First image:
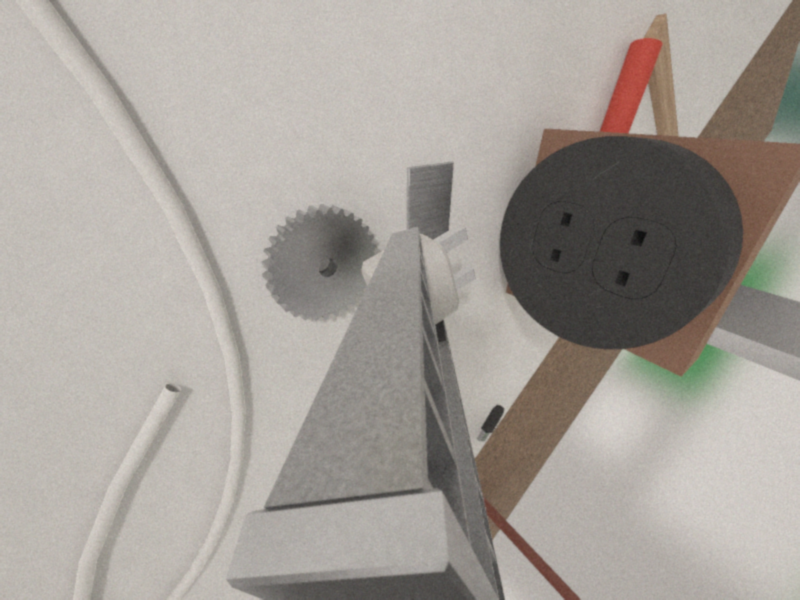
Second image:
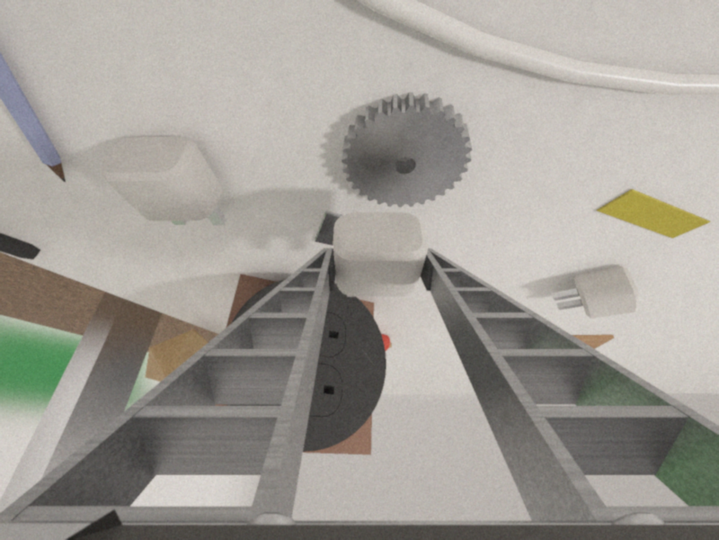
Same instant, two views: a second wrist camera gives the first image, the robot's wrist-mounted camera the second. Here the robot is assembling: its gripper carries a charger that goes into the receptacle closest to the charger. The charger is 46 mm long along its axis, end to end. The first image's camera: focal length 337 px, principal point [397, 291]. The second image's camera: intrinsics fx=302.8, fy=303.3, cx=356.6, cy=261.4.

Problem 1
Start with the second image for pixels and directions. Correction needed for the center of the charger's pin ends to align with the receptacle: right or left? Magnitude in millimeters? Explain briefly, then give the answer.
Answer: Tip at [374, 293], receptacle at [319, 332]
Gap along the axis ≈ 81.4 mm
Pushed straight in, it lands at [324, 333]
Its miss has a component of 5.5 px right
Scale that way ≈ 1.32 px/mm
Offset = 5.5 / 1.32 = 4.2 mm
=> 4.2 mm left
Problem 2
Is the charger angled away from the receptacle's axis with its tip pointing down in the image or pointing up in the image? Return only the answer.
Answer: Down
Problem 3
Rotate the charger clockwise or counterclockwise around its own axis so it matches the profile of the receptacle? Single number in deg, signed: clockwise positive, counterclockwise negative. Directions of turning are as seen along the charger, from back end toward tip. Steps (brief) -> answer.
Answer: Across its tip, its midline runs from [347, 293] to [402, 293]
Matched to the receptacle, that would run from [347, 293] to [402, 294]
So it's rolled about 1° counterclockwise
=> 1
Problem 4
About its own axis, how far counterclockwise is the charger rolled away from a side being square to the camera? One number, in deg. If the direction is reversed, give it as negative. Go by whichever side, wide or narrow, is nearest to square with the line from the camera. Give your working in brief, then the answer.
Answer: Across its tip, its midline runs from [347, 293] to [402, 293]
Square to the camera, that would run from [347, 291] to [402, 296]
So it's rolled about 6° counterclockwise
=> 6
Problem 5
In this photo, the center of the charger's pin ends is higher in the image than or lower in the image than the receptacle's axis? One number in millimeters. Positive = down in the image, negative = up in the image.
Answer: 0.6
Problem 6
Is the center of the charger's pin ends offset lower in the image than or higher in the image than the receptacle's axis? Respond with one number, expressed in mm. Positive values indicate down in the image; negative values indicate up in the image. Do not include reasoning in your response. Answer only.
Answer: 0.6
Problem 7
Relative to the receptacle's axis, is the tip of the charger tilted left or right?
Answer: Right
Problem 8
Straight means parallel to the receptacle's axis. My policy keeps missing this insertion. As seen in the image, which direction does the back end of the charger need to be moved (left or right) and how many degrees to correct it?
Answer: Right, 23 degrees
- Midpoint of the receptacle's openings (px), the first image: [560, 238]
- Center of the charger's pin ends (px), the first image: [468, 252]
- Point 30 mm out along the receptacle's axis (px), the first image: [531, 245]
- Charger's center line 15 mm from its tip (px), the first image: [441, 268]
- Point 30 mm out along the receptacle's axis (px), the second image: [333, 320]
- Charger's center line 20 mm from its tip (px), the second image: [376, 270]
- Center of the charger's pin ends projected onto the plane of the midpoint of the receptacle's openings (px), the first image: [563, 231]
